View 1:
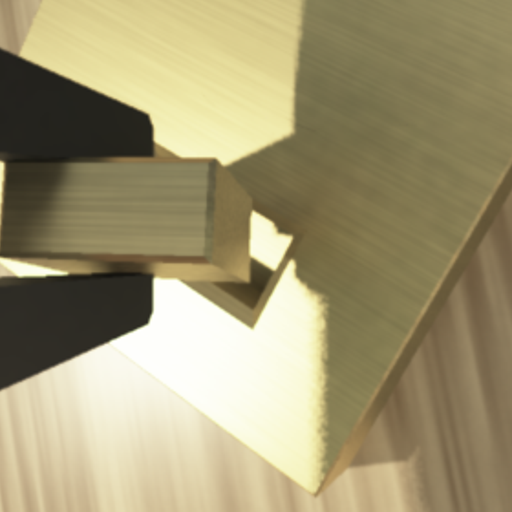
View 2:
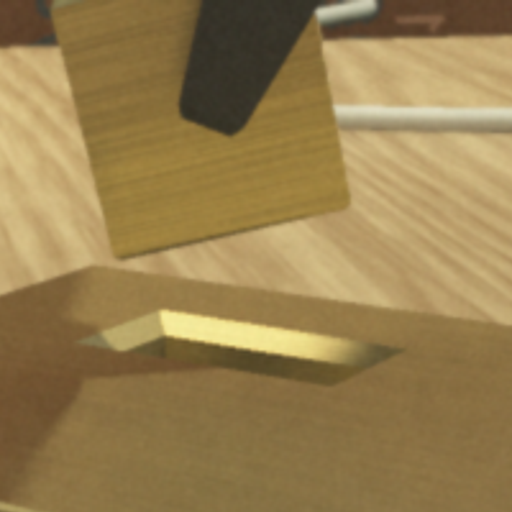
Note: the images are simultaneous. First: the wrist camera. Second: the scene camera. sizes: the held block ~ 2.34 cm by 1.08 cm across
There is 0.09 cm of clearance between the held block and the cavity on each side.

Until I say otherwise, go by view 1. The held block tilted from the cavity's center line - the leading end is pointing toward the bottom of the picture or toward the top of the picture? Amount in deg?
Down, 8 degrees

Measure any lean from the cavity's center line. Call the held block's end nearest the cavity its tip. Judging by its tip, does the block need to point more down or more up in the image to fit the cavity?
up

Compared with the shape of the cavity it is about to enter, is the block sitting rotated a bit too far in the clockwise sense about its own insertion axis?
No

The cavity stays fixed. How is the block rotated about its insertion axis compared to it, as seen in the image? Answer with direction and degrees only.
counterclockwise 29 degrees

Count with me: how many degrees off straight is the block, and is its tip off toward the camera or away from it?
15 degrees, away from the camera.

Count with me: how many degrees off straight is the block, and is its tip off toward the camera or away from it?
15 degrees, away from the camera.

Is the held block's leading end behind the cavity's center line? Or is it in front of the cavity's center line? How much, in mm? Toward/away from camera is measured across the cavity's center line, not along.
In front, 1.2 mm

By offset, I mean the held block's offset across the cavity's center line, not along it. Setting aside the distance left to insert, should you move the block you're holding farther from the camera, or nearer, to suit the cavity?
Farther
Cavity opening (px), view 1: (198, 230)
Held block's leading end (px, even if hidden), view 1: (165, 239)
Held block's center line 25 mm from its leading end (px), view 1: (105, 209)
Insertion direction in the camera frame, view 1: [0.46, 0.00, 0.89]
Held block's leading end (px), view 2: (232, 219)
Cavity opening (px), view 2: (239, 345)
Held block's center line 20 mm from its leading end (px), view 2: (188, 22)
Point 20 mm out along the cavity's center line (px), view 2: (248, 146)
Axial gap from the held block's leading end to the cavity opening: 12.7 mm
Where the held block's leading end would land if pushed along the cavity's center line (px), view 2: (226, 343)
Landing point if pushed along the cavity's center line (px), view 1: (206, 237)
